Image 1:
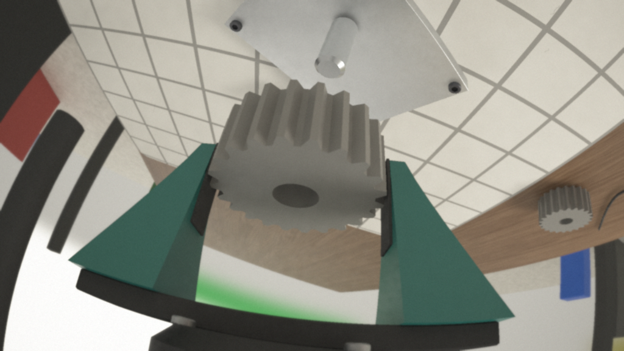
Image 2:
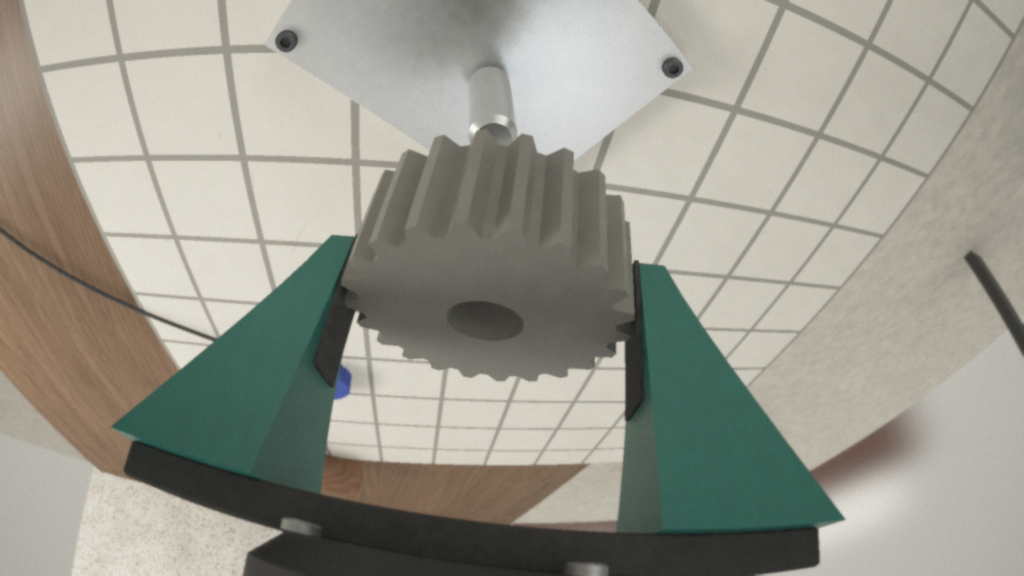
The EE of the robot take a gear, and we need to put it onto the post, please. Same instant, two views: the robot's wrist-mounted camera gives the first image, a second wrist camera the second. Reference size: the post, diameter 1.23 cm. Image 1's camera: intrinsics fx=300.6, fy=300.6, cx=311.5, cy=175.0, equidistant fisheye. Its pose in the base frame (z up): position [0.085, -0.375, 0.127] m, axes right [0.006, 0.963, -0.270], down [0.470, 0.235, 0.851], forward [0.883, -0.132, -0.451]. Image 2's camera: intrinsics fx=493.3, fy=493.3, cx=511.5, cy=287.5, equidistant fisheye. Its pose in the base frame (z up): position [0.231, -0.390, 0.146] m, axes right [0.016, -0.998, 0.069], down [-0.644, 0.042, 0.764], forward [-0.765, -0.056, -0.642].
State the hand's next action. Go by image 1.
Swing the gear's back end 8 deg left and 8 deg to the far side, pivoting on its leading end. Shift the gear 0.6 mm left. Then slide it straight on.
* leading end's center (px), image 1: (303, 142)
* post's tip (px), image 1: (328, 69)
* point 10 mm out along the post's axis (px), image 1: (322, 87)
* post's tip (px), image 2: (493, 138)
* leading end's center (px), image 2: (498, 233)
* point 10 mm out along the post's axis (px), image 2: (495, 161)
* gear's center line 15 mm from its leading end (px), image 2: (488, 298)
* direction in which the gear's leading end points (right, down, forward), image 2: [0.10, -0.82, 0.56]
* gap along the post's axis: 35.2 mm
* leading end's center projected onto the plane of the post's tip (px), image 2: (491, 136)
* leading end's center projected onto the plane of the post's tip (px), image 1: (329, 71)

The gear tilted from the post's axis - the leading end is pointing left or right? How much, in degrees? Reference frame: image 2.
right, 10 deg
